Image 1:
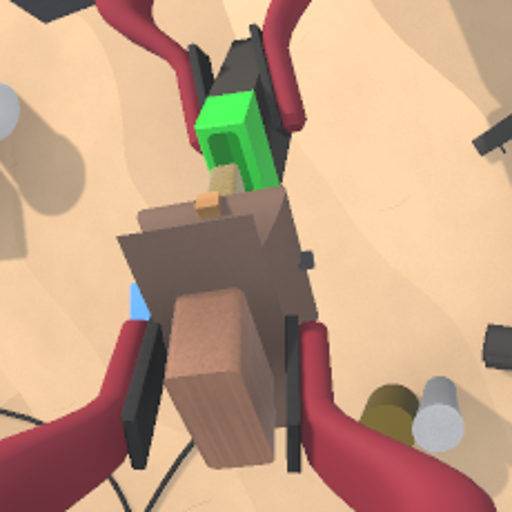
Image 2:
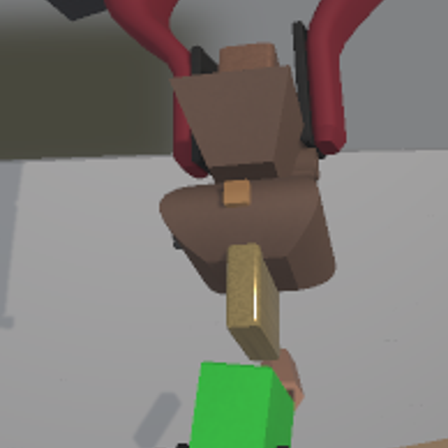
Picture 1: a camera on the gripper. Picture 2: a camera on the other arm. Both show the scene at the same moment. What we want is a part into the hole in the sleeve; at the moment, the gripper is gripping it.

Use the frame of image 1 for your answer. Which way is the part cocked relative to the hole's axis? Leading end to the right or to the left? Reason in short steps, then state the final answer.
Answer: Leading end at [236, 205]
30 mm back along its center line: [228, 324]
If it were straight, that would be at [202, 325]
The difference has a component of 24.2 px to the right
At about 6.85 px/mm, that's 24.2 / 6.85 = 3.5 mm
Its tail end leans asin(3.5 / 30) = 7° that way, so its leading end points to the left
Answer: left
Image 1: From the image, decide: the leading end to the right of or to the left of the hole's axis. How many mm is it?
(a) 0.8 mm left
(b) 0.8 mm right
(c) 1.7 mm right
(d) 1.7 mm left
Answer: c
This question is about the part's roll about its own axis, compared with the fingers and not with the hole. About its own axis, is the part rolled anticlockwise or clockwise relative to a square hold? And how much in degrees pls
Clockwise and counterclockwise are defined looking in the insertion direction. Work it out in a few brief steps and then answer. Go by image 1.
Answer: Across its leading end, its midline runs from [223, 208] to [248, 203]
Square in the fingers, that would run from [223, 206] to [249, 205]
So it's rolled about 11° anticlockwise
Answer: anticlockwise, 11°
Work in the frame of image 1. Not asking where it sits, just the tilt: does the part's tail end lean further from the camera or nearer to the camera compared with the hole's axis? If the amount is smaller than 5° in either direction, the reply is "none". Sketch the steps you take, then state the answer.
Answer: If it were straight, the part would be seen about 38° from end-on
It's seen about 36° from end-on
Its tail end leans 38 - 36 = 2° nearer to the camera, so its leading end points further from the camera
Answer: none
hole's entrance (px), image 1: [234, 177]
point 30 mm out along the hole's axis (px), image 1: [201, 287]
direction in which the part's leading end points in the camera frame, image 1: [-0.04, -0.45, 0.89]
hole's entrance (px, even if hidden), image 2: [252, 383]
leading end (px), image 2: [254, 344]
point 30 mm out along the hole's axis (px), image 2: [276, 196]
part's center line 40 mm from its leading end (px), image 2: [256, 119]
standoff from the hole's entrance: 6.3 mm
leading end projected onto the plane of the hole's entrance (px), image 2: [249, 385]
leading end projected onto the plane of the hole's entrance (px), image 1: [241, 186]
